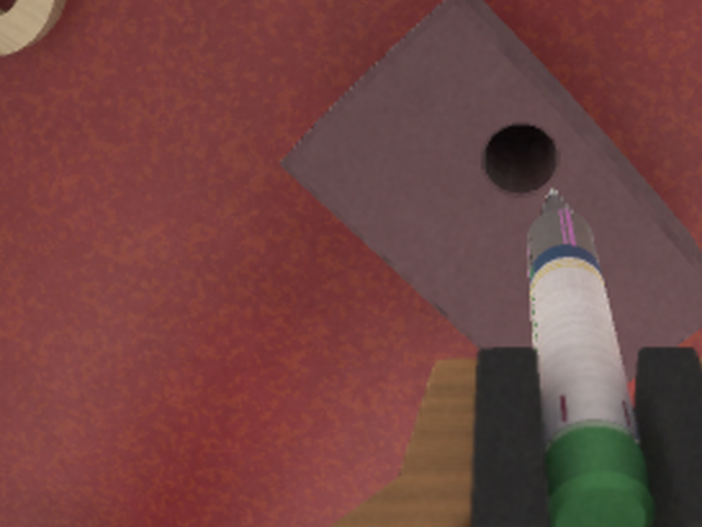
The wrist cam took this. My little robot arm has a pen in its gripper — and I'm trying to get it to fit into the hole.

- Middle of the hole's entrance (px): (520, 160)
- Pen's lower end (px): (552, 190)
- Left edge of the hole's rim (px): (484, 166)
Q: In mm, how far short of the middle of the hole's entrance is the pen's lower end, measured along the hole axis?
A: Hard to tell from nearly end-on: roughly 0 to 11 mm. A side view would settle it.
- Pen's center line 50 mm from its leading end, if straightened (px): (577, 299)
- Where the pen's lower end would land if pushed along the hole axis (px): (551, 186)
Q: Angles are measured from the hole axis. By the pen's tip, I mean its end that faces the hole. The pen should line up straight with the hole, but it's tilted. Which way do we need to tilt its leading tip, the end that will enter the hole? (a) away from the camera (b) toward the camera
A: a
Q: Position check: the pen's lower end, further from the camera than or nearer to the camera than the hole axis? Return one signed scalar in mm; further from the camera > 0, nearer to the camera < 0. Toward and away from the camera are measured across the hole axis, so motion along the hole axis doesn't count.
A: 6.0
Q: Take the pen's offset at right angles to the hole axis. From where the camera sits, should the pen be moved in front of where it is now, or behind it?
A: in front
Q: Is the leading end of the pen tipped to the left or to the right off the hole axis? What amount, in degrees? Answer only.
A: Right, 1°
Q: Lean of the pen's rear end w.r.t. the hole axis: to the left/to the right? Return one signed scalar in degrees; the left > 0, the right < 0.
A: 1
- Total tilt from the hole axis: 3°
